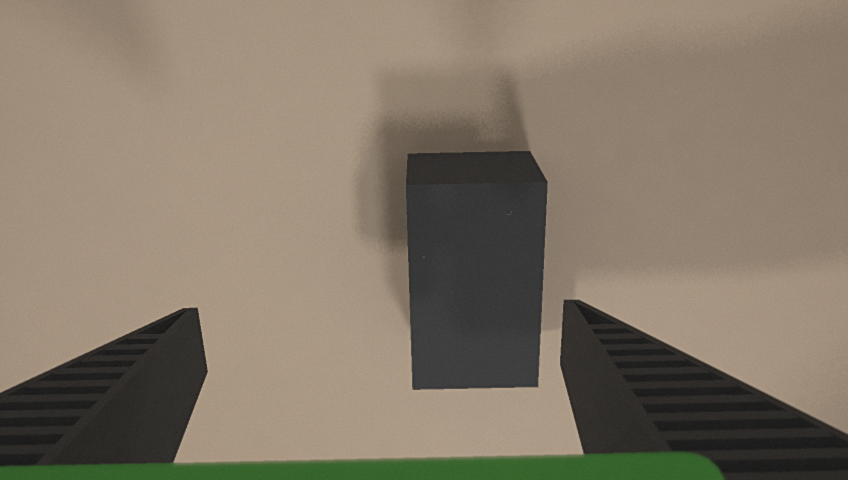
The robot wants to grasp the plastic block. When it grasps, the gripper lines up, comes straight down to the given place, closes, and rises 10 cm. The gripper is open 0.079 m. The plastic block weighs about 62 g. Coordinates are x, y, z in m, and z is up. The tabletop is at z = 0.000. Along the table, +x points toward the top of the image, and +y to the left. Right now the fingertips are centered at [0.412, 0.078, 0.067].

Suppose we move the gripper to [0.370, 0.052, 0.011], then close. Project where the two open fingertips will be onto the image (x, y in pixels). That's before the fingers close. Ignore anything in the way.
[352, 365] and [602, 360]

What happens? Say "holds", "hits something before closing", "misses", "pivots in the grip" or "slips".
holds

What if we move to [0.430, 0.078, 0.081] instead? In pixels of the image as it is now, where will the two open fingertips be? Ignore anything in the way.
[171, 293] and [582, 284]

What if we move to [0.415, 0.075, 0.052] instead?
[233, 296] and [564, 288]

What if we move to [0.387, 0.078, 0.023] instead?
[255, 339] and [527, 333]

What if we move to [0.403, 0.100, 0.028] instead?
[167, 295] and [453, 289]

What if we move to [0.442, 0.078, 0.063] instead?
[192, 204] and [567, 195]
